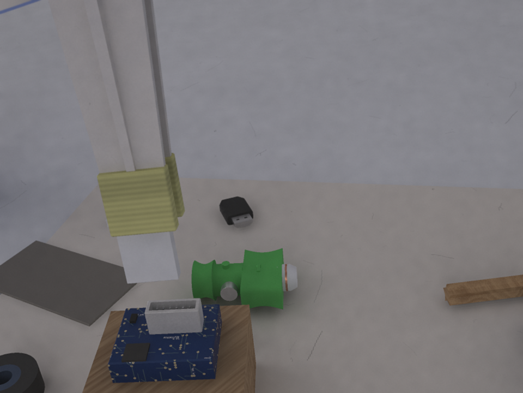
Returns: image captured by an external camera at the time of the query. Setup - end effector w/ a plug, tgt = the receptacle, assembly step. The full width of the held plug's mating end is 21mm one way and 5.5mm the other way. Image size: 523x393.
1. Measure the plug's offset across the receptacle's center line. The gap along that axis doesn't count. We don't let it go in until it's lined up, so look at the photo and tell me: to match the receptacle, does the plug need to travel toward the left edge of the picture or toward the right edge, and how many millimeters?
Toward the right edge, 5.3 mm
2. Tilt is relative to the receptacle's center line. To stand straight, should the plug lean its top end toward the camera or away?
toward
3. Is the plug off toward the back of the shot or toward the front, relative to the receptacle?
Toward the front
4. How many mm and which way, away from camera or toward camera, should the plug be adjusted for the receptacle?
18.4 mm away from the camera.
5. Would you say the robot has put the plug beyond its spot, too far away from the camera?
No
